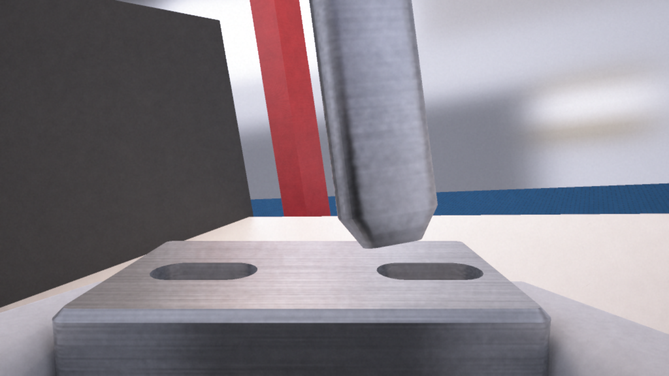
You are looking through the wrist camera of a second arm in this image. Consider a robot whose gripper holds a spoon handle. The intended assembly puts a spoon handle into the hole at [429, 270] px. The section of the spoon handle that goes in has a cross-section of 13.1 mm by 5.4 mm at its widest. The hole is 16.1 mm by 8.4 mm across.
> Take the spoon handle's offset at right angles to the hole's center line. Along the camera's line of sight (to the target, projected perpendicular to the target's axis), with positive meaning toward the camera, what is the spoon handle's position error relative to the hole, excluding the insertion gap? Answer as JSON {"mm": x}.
{"mm": 11.9}
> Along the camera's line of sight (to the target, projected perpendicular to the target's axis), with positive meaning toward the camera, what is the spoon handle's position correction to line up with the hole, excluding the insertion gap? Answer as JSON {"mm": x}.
{"mm": -11.9}
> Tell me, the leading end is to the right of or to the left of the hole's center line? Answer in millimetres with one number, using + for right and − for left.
-5.1
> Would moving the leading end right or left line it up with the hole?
Right
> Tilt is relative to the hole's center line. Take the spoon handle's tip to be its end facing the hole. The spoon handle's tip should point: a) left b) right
a
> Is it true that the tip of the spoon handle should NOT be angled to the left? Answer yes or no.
no
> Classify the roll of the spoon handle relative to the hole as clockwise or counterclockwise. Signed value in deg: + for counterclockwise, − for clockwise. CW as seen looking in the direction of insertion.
15
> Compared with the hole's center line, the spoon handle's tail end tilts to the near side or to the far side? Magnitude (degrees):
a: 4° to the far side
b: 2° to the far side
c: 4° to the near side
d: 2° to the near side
a
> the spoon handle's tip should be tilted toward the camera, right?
no
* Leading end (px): (392, 242)
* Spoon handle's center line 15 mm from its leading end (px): (377, 124)
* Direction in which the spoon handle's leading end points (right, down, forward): [0.13, 0.99, 0.03]
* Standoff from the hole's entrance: 7.1 mm
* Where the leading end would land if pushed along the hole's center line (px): (391, 297)
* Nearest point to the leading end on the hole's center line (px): (430, 225)
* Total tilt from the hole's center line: 9°
